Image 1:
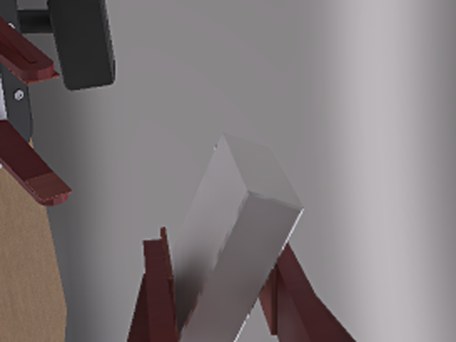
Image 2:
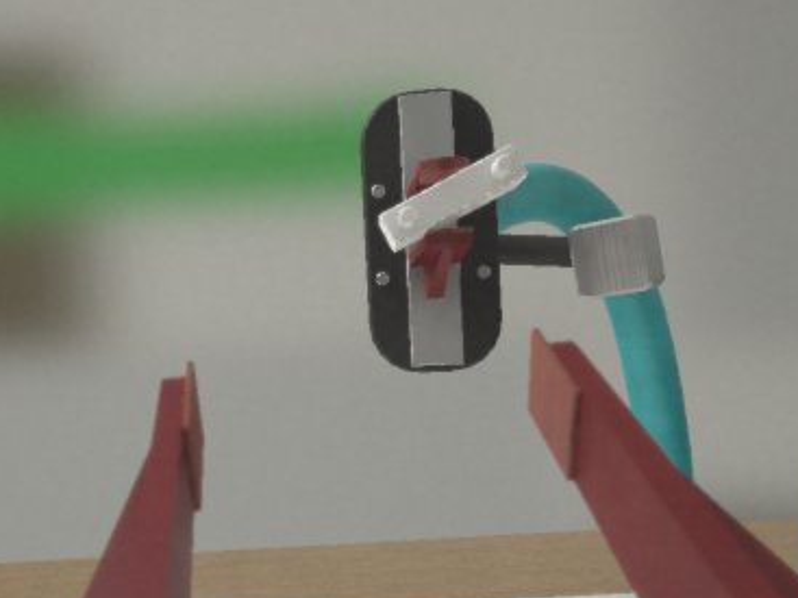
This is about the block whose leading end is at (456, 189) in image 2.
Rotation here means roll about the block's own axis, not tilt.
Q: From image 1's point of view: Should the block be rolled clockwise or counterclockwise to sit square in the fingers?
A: Counterclockwise
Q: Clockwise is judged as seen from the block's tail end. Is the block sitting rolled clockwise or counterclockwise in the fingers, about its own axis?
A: Clockwise
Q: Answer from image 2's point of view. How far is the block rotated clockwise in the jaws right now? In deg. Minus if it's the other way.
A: -25
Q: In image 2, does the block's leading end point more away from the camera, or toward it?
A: Toward
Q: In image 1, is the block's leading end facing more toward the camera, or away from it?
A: Away
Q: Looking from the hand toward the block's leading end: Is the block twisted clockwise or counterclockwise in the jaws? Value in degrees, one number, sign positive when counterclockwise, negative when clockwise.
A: -25
